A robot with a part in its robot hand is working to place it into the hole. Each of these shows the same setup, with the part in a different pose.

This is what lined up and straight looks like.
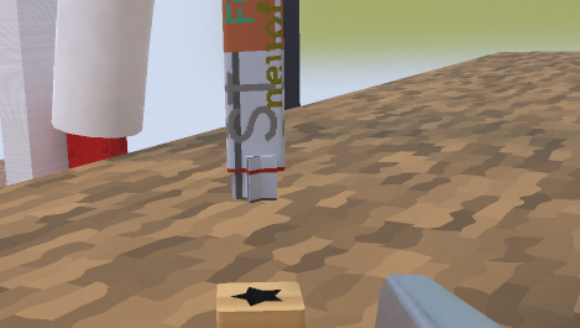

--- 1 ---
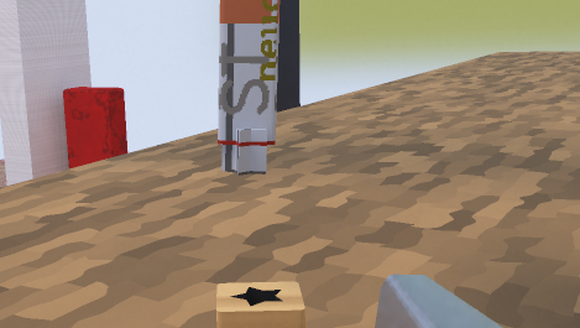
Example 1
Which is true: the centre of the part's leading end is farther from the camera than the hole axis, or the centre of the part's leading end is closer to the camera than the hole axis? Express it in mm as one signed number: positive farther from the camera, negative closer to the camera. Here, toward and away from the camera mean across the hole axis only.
2
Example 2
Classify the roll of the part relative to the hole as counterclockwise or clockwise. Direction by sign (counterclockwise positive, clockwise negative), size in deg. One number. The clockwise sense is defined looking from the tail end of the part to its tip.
0

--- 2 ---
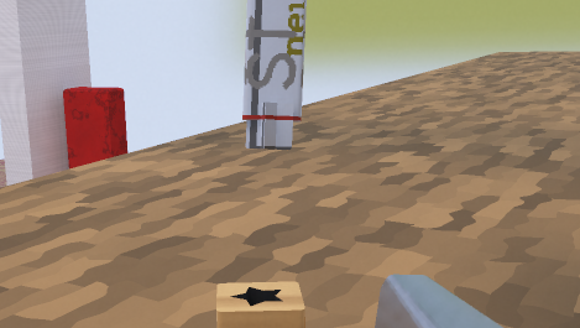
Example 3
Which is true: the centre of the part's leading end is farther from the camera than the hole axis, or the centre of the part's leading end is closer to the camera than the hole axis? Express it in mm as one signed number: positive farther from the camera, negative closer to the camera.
0
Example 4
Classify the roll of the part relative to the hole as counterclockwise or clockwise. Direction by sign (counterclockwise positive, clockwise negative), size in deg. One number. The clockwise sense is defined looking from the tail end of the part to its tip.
0

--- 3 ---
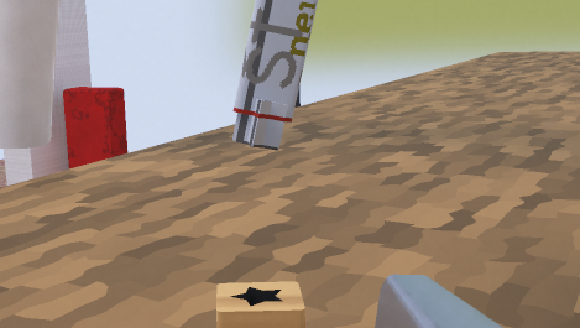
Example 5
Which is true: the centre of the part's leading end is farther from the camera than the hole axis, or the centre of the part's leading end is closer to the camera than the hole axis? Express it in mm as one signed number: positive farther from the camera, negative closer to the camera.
-1
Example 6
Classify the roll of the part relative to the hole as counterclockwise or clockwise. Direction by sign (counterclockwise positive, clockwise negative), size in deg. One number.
6
